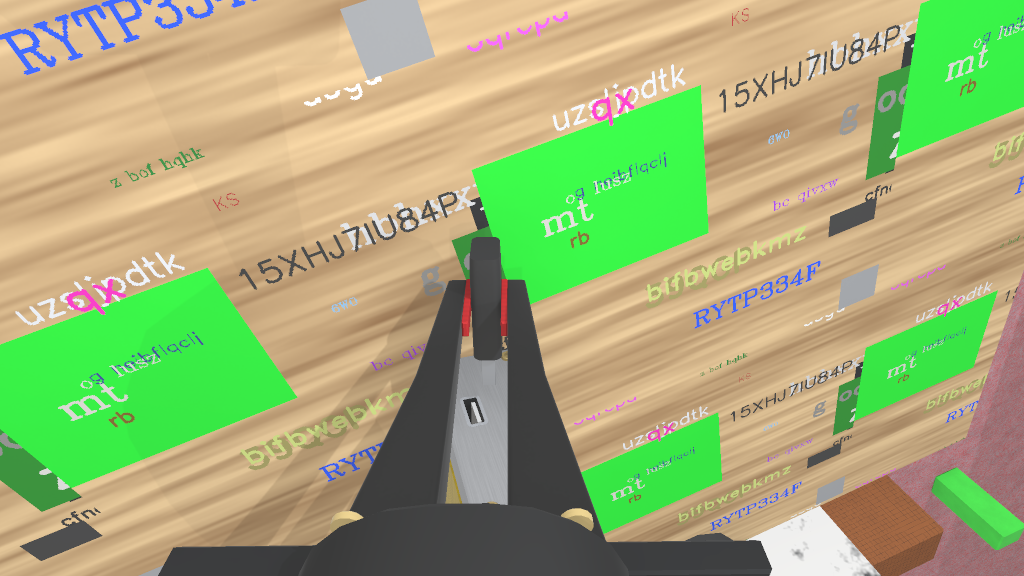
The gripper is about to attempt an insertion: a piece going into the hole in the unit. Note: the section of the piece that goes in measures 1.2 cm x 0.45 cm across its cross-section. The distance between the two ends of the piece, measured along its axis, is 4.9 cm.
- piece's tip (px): (489, 374)
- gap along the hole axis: 9 mm
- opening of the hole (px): (473, 410)
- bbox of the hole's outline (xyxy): [462, 397, 484, 424]
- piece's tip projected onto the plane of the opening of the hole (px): (489, 393)
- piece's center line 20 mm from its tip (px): (487, 326)
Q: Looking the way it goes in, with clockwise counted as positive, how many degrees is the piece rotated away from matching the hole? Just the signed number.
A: +16.5
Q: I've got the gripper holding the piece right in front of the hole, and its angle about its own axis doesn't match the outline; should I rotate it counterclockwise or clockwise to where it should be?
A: Rotate it 16.5° counterclockwise.
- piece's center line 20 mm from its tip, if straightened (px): (489, 327)
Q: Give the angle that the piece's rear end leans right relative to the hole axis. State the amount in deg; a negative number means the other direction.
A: -1.2
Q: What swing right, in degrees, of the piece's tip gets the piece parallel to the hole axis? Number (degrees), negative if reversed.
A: -1.2
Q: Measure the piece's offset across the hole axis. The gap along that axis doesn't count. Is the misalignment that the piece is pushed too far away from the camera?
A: Yes
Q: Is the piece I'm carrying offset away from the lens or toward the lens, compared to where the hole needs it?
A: It's offset away from the lens.
